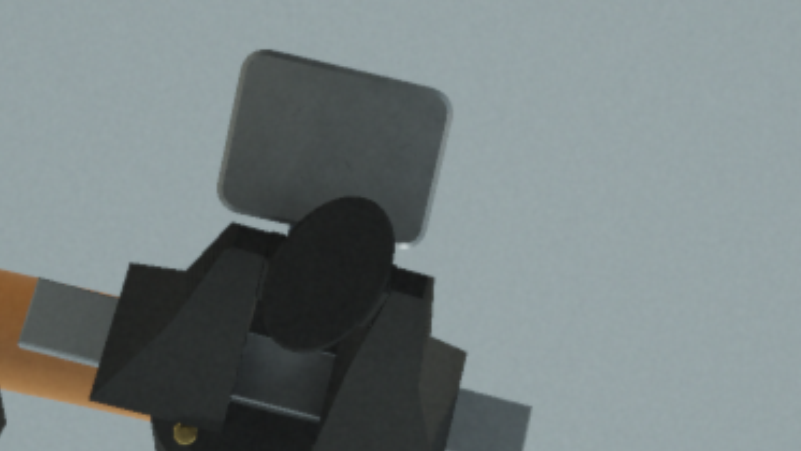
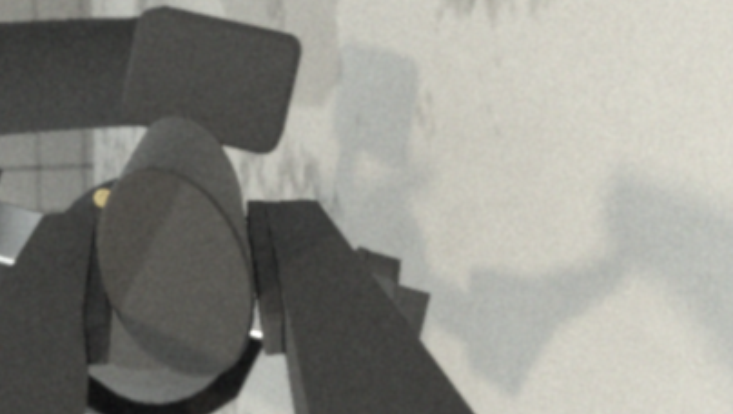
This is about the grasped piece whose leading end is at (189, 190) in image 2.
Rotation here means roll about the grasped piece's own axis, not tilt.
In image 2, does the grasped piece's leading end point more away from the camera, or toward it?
away
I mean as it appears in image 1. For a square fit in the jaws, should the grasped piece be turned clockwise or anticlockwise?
anticlockwise
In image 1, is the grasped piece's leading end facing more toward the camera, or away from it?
toward
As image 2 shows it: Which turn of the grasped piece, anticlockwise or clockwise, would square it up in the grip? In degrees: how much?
18° clockwise
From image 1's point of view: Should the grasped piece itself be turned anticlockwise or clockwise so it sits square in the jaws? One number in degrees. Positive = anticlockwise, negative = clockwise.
18
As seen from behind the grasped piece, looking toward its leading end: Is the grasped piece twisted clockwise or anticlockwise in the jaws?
anticlockwise
